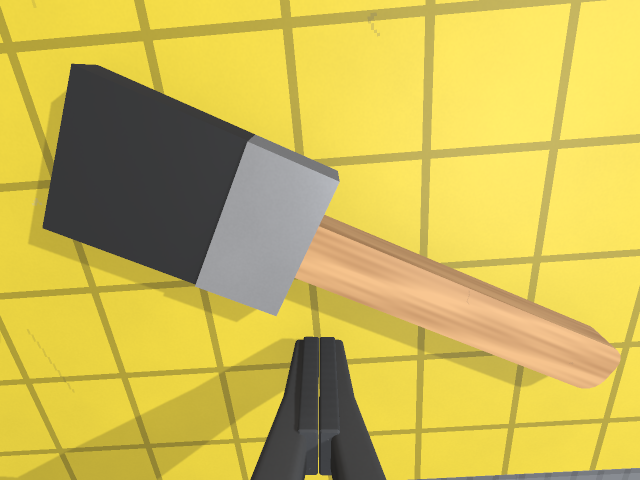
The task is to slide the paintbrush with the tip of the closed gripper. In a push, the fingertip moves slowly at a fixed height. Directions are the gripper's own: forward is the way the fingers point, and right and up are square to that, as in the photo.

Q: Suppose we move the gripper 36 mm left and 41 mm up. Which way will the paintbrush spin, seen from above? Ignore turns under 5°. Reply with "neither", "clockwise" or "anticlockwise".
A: clockwise

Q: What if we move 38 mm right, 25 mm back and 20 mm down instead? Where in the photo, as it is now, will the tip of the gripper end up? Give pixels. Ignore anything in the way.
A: (442, 461)

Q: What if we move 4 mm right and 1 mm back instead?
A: (332, 356)
